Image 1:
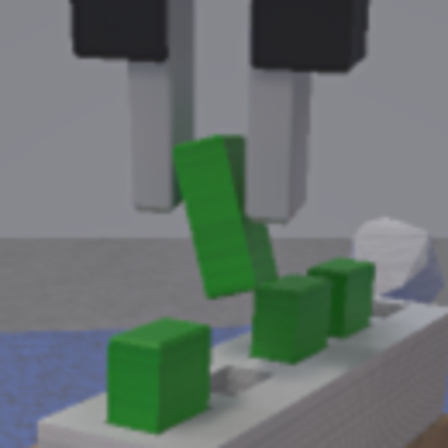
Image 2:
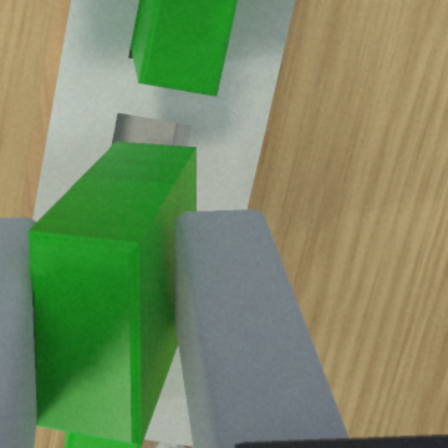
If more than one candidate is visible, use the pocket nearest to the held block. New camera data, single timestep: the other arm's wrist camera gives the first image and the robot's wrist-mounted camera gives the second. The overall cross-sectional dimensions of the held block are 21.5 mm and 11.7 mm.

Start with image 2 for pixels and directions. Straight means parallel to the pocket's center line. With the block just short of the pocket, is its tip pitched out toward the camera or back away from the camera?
Back away from the camera
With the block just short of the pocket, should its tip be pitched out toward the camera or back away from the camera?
Out toward the camera
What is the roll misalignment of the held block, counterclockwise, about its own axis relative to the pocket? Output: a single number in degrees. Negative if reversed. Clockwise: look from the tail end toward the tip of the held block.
11.9
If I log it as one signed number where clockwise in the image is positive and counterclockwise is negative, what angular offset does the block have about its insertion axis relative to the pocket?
-11.9°
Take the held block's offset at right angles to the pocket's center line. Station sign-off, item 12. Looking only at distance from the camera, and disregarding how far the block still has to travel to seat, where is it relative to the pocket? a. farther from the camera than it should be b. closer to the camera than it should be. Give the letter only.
b
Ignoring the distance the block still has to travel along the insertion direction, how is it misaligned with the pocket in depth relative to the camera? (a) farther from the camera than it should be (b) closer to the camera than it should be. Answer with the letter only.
b
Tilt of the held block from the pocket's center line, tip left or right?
right
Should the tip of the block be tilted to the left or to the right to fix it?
The tip should be tilted to the left.
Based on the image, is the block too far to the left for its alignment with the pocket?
No
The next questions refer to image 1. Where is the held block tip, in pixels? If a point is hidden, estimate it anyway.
(244, 290)
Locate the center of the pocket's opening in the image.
(231, 380)
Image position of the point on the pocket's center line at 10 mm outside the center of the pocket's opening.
(233, 337)
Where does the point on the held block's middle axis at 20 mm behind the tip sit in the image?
(224, 202)
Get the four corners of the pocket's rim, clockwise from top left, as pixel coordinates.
(182, 386), (228, 365), (277, 374), (233, 396)
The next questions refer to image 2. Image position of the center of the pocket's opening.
(142, 180)
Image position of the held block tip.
(157, 214)
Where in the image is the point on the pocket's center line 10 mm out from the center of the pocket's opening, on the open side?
(146, 206)
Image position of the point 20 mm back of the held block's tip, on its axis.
(119, 278)
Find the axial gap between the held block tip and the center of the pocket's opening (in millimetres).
20.3
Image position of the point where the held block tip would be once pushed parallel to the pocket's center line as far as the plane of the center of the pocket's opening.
(148, 161)
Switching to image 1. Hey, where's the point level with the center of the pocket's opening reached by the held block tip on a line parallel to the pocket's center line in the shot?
(239, 376)
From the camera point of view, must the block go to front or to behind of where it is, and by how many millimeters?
To front, 3.2 mm
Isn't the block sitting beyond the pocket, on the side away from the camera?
Yes
